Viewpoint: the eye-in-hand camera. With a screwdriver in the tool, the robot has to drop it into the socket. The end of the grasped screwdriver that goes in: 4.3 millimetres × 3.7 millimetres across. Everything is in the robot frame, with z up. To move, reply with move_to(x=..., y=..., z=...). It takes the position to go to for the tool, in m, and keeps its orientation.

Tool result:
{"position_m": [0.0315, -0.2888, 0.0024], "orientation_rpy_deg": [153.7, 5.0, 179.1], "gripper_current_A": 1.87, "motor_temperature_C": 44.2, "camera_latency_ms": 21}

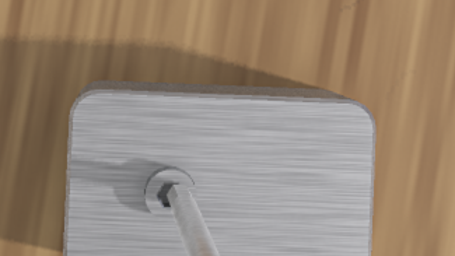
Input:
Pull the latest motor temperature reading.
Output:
44.2 C
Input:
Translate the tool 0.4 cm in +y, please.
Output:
move_to(x=0.0315, y=-0.2848, z=0.0024)
